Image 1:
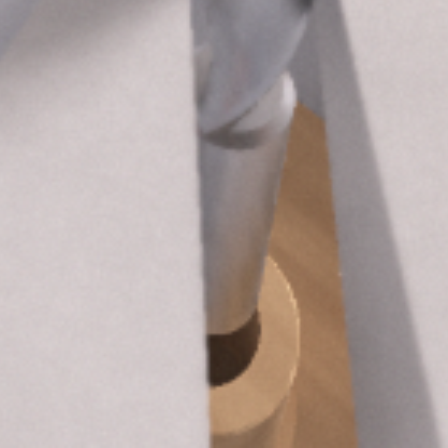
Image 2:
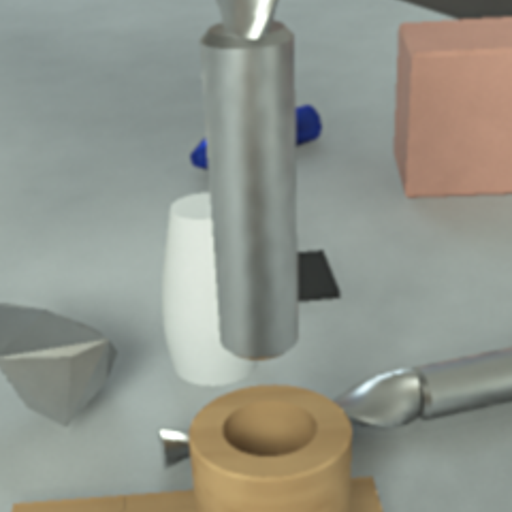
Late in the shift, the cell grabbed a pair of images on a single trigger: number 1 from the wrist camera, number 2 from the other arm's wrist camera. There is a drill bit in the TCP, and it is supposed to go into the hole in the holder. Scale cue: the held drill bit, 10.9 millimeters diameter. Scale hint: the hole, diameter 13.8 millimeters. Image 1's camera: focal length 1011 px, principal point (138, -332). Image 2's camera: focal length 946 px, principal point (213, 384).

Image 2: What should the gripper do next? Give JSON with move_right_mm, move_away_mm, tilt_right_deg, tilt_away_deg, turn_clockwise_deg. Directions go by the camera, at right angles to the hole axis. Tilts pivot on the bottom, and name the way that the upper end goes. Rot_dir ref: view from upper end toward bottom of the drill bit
{"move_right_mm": 0.9, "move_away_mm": -0.7, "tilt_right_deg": 0, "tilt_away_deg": 0, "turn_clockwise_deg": 0}
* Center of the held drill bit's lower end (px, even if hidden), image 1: (212, 285)
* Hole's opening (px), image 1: (204, 322)
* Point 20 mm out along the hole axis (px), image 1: (213, 250)
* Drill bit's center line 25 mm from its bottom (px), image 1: (224, 177)
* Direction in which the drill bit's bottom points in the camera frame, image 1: [0.00, 0.79, 0.61]
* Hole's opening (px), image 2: (269, 427)
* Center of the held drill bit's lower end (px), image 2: (259, 344)
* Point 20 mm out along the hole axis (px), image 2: (264, 306)
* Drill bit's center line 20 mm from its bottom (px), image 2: (253, 208)
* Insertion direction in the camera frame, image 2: [0.07, 0.84, 0.54]
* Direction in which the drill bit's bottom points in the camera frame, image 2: [0.06, 0.84, 0.54]
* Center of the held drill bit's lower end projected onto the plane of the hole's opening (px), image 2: (263, 425)
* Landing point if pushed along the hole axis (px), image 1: (206, 333)
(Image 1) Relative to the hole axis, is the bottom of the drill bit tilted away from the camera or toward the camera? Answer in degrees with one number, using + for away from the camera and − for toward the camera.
0.0
